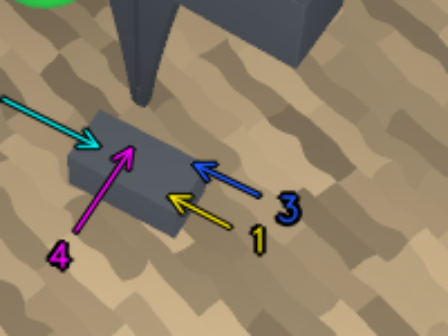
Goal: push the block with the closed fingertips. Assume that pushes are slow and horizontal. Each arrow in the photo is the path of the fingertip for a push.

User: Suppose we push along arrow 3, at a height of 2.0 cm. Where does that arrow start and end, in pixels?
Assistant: From (258, 195) to (195, 164)

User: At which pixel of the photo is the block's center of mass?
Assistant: (137, 173)

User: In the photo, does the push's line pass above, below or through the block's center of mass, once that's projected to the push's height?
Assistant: Above it

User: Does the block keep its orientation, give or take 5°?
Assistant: No.
